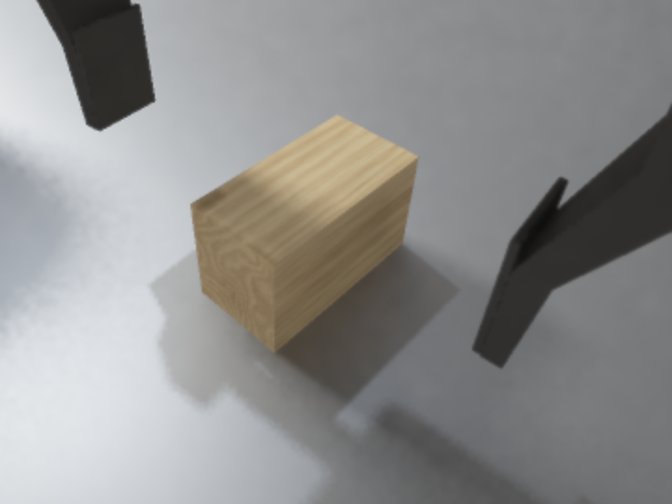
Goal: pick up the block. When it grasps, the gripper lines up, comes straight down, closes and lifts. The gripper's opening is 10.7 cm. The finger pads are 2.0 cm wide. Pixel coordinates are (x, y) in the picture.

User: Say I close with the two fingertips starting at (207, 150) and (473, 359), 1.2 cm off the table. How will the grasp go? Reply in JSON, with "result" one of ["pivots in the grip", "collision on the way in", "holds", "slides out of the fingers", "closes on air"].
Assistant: {"result": "holds"}
